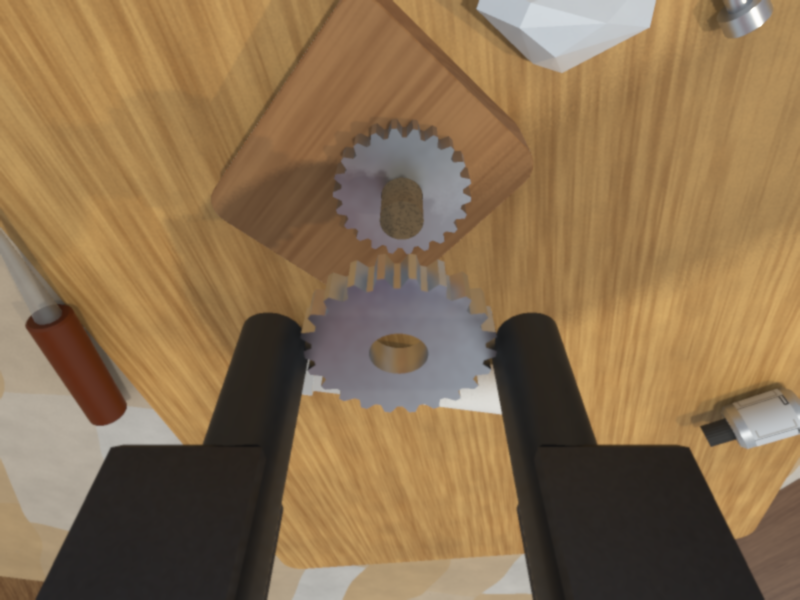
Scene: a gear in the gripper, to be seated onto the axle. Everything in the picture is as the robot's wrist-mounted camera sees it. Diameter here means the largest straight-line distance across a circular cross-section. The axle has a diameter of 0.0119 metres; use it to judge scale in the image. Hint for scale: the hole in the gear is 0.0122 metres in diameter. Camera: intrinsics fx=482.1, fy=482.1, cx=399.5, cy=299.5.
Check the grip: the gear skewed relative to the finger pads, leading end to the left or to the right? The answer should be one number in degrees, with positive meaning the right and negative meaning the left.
0
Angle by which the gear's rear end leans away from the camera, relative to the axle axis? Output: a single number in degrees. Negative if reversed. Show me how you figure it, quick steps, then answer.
Leading end at [398, 328]
10 mm back along its center line: [398, 364]
If it were straight, that would be at [398, 363]
The difference has a component of 0.8 px further from the camera
At about 3.39 px/mm, that's 0.8 / 3.39 = 0.2 mm
Its rear end leans asin(0.2 / 10) = 1° that way, so its leading end points nearer to the camera
Answer: 1
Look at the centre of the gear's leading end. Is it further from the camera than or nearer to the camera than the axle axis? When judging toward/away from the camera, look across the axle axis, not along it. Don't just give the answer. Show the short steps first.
Leading end at [398, 328], axle at [401, 221]
Gap along the axis ≈ 37.4 mm
Pushed straight on, it lands at [400, 235]
Its miss has a component of 14.2 px further from the camera
Scale that way ≈ 3.16 px/mm
Offset = 14.2 / 3.16 = 4.5 mm
Answer: further
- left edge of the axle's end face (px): [379, 220]
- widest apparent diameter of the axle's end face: 44 px
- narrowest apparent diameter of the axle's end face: 38 px
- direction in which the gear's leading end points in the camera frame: [0.01, -0.66, 0.75]
